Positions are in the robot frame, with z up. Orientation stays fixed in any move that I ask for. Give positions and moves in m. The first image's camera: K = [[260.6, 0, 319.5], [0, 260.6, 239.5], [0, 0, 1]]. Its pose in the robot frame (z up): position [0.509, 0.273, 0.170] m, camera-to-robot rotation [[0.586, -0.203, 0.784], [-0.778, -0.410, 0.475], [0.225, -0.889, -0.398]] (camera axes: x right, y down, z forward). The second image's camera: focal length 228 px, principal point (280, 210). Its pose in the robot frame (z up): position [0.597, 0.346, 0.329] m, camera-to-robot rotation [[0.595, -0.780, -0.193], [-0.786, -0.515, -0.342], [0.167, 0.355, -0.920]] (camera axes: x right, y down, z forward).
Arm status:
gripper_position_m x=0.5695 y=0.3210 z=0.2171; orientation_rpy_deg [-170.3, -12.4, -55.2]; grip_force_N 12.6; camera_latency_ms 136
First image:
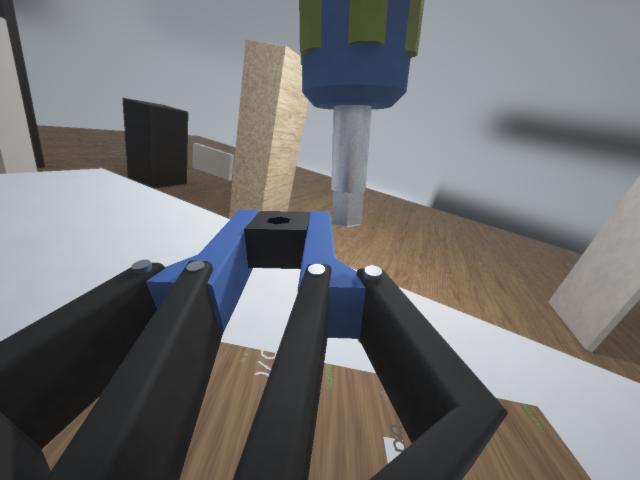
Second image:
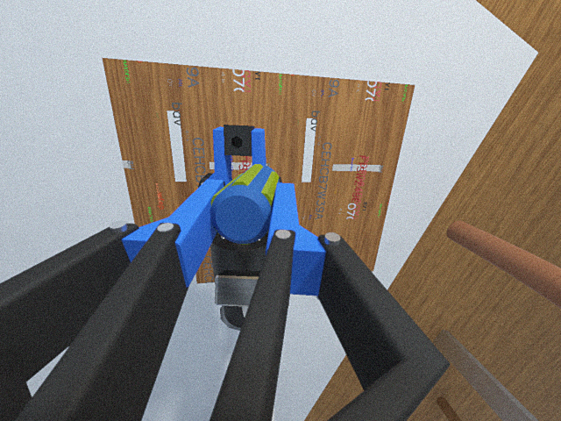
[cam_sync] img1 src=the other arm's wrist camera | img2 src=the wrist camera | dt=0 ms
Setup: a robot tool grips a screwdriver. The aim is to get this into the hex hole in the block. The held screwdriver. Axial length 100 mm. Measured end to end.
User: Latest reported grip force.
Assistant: 12.6 N
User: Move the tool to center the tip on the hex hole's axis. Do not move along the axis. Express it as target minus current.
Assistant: x=0.0057 y=0.0339 z=-0.0061
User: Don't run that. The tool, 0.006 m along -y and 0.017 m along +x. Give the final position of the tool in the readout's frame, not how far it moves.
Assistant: x=0.5865 y=0.3150 z=0.2171
